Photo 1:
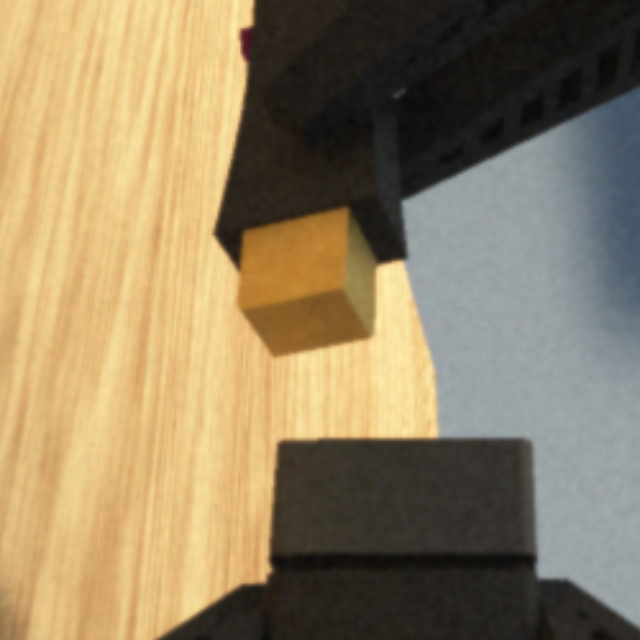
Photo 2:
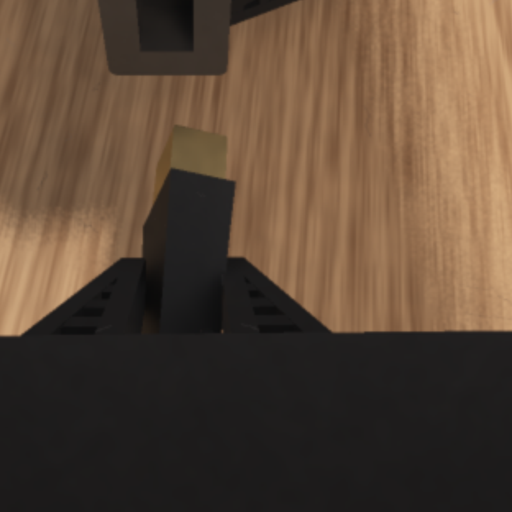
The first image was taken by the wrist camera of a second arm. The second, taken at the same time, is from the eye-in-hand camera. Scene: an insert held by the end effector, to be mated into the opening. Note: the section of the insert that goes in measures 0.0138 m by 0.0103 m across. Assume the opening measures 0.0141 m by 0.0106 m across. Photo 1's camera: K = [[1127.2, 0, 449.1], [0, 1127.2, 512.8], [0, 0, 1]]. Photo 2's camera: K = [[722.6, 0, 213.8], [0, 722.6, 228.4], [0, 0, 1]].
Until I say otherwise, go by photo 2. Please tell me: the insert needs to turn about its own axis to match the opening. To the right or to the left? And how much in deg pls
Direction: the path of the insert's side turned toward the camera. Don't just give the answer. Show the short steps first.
Across its tip, its midline runs from (166, 144) to (215, 154)
Matched to the opening, that would run from (165, 148) to (216, 150)
So it's rolled about 16° to the right
Final answer: Left, 16°

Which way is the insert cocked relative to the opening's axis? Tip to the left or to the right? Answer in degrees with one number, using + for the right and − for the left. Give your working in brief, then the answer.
Tip at (191, 149)
30 mm back along its center line: (180, 292)
If it were straight, that would be at (191, 291)
The difference has a component of 11.5 px to the left
At about 5.81 px/mm, that's 11.5 / 5.81 = 2.0 mm
Its tail end leans asin(2.0 / 30) = 4° that way, so its tip points to the right
Final answer: 4

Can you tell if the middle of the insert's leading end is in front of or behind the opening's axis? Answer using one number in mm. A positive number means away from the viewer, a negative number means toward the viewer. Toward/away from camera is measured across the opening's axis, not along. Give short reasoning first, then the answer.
Photo 2: tip at (191, 149), opening at (165, 25)
Photo 1: tip at (307, 324), opening at (408, 489)
Let g be the gap along the axis, d the offset away from photo 2's camera, and s the offset to the right in photo 2
s ≈ 5.0 mm
In photo 2 it looks 22.8 mm out along the axis: 0.7 g + 0.71 d - 0.02 s = 22.8
In photo 1 it looks -12.6 mm across the axis (right is positive): -1.0 d - 0.08 s = -12.6
Solving: g = 20.3 mm, d = 12.2 mm
Final answer: 12.2

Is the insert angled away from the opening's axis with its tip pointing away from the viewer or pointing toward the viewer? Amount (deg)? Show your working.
Tip at (191, 149)
30 mm back along its center line: (180, 292)
If it were straight, that would be at (191, 291)
The difference has a component of 1.0 px away from the viewer
At about 2.44 px/mm, that's 1.0 / 2.44 = 0.4 mm
Its tail end leans asin(0.4 / 30) = 1° that way, so its tip points toward the viewer
Final answer: Toward, 1°

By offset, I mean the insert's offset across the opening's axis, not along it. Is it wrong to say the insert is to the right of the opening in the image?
No

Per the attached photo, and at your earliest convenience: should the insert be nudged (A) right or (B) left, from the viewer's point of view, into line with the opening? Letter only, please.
B

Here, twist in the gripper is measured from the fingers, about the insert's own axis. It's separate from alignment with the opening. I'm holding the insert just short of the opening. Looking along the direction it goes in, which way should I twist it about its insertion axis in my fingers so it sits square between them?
Counterclockwise
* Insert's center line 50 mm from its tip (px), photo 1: (324, 49)
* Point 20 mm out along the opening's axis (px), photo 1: (410, 346)
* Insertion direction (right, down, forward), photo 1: [0.00, 0.90, -0.43]
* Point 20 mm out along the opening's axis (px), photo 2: (164, 107)
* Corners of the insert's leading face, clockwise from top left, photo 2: (175, 124), (225, 135), (205, 172), (158, 162)
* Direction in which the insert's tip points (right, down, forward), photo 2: [0.05, -0.87, 0.49]
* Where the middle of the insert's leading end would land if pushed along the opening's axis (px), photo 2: (190, 70)
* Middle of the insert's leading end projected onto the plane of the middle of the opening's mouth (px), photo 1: (297, 471)
